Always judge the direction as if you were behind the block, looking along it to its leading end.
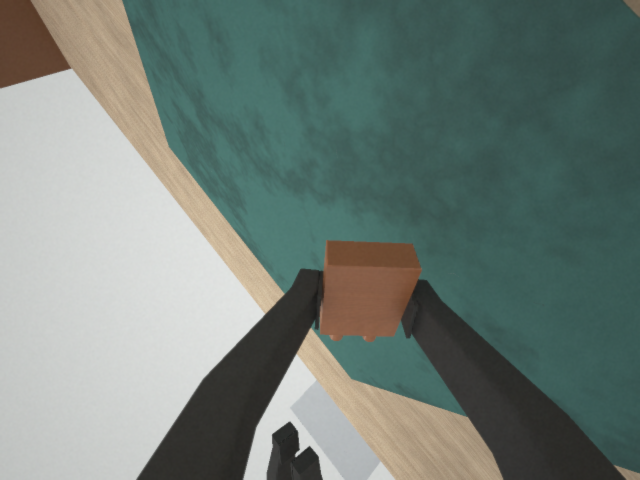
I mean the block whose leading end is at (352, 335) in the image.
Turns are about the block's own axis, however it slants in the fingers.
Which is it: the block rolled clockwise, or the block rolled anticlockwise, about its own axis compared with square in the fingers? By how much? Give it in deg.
4.3° anticlockwise

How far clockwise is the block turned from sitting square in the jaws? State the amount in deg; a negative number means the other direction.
-4.3
